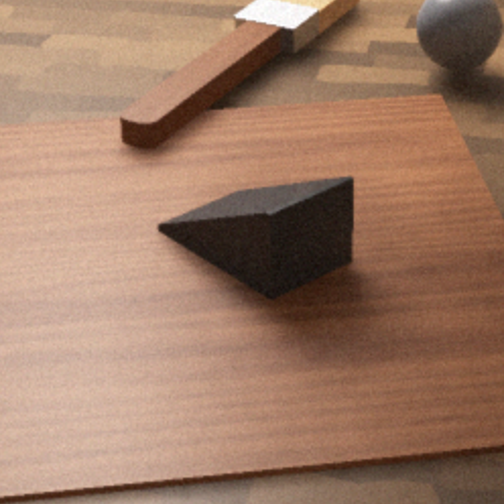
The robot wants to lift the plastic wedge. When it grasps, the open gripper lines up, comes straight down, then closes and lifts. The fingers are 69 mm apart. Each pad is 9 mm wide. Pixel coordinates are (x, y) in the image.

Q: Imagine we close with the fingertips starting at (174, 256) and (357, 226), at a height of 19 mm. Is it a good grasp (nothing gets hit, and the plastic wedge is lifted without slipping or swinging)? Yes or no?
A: No
